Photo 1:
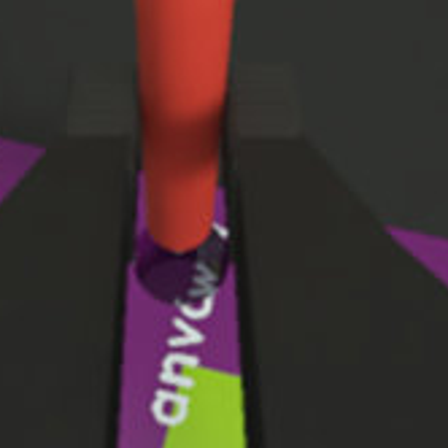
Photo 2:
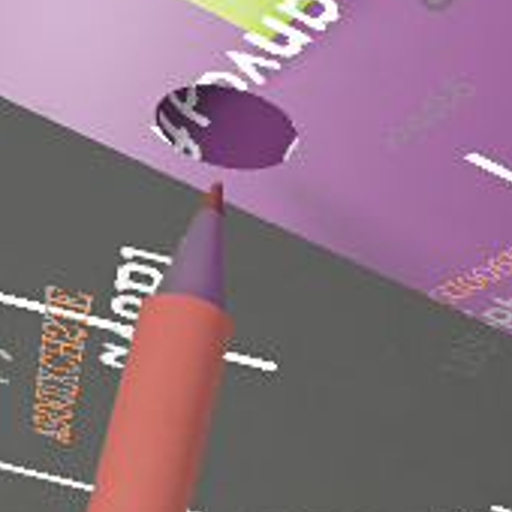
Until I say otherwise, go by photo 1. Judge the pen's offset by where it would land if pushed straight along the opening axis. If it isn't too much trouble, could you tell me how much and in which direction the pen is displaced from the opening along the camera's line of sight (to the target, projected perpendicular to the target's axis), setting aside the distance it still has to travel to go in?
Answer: 1.1 mm toward the camera
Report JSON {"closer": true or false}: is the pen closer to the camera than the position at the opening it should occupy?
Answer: {"closer": true}
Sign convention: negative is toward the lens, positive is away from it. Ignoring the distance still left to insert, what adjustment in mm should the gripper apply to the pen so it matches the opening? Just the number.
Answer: 1.1
